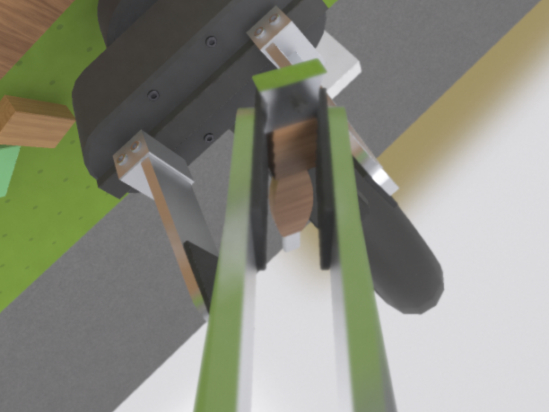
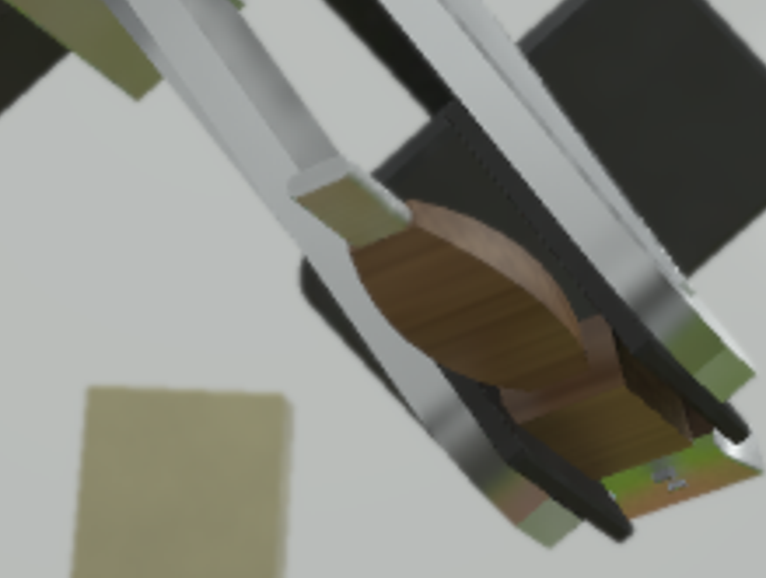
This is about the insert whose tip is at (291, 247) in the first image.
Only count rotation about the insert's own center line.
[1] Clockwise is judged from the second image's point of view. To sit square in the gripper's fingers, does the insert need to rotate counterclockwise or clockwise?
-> counterclockwise
